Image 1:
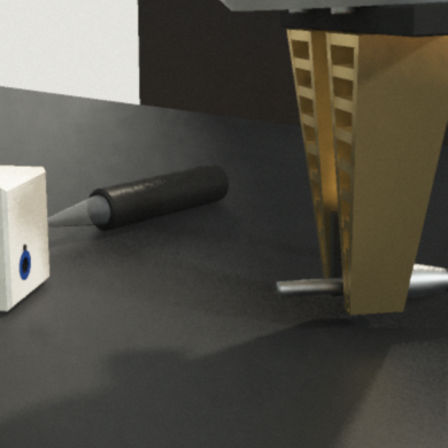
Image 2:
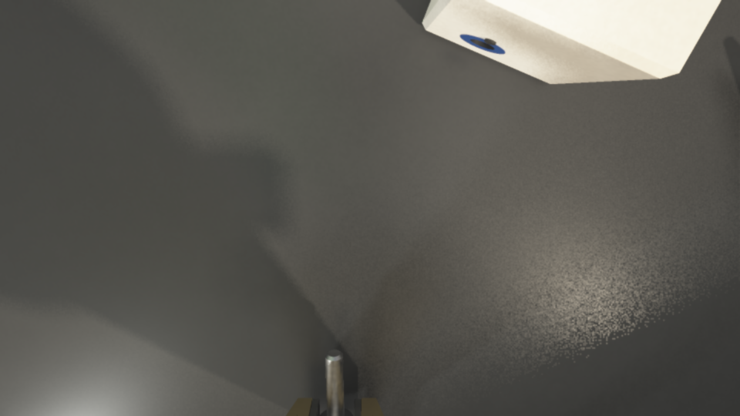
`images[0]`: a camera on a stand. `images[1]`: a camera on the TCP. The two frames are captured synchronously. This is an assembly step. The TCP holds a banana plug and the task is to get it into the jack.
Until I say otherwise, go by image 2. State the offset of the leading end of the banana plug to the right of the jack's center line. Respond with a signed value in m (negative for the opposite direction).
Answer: -0.003
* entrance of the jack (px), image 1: (25, 265)
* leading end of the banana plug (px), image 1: (276, 289)
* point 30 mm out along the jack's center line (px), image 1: (127, 272)
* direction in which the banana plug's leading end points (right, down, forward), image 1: [-1.00, 0.06, -0.02]
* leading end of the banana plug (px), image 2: (334, 353)
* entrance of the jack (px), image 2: (482, 44)
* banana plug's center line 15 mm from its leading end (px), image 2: (335, 409)
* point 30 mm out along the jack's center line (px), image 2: (415, 196)
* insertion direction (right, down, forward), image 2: [0.37, -0.89, -0.26]
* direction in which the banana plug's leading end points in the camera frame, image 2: [0.00, -0.97, -0.25]
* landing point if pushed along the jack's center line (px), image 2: (468, 39)
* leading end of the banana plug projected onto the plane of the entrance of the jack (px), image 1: (21, 270)

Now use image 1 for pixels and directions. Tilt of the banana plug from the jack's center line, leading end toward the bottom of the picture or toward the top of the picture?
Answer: down
